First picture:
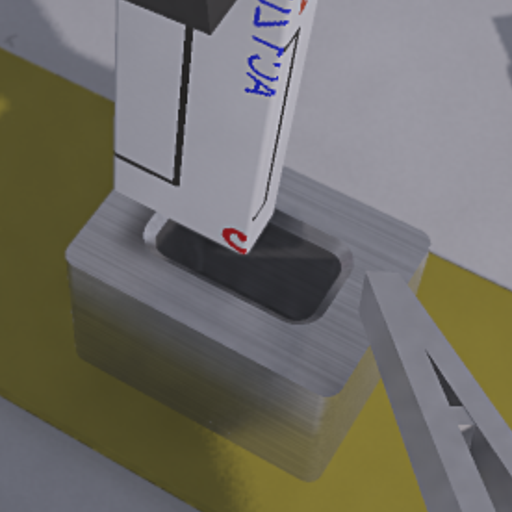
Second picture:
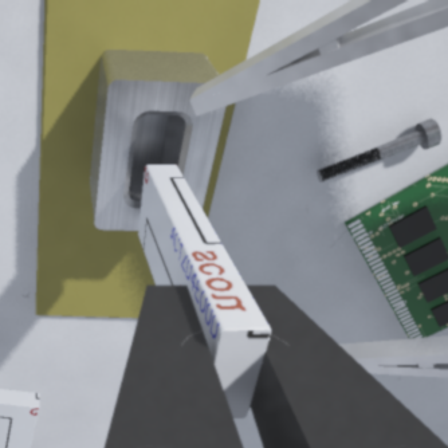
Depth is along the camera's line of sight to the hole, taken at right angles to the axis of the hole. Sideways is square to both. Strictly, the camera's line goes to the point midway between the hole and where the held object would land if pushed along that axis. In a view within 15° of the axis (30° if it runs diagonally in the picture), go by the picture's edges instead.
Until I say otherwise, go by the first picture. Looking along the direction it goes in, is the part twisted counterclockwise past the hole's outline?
Yes.
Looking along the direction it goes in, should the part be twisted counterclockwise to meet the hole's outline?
No.
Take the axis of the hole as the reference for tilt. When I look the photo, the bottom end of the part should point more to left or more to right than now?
right
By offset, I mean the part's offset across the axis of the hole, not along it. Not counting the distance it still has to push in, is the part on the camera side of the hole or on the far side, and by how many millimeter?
On the far side, 3 mm.
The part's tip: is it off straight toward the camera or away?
Away, by 4°.
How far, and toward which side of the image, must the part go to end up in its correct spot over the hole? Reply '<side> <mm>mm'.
right 7mm
